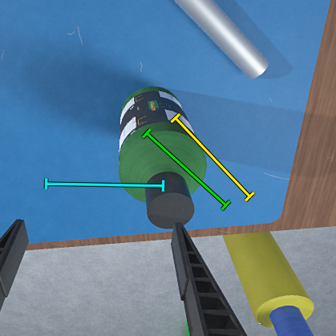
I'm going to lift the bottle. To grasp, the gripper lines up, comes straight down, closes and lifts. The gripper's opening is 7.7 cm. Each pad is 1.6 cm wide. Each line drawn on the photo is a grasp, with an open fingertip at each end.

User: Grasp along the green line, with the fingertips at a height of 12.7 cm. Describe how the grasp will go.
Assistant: It slips out as the fingers close.
